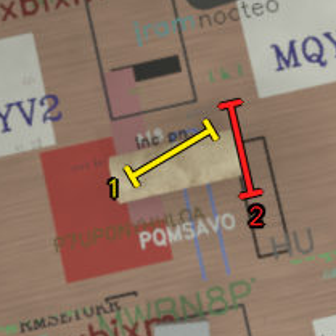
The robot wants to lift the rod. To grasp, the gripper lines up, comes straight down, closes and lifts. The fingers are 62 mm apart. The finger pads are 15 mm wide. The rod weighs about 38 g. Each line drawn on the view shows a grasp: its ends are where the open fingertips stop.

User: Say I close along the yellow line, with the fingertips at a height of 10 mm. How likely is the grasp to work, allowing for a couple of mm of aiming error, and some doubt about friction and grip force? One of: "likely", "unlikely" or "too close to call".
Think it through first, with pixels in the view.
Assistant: Open fingertips: [131, 176] and [210, 129]
Way in: a finger hits the rod at [128, 174].
Answer: unlikely
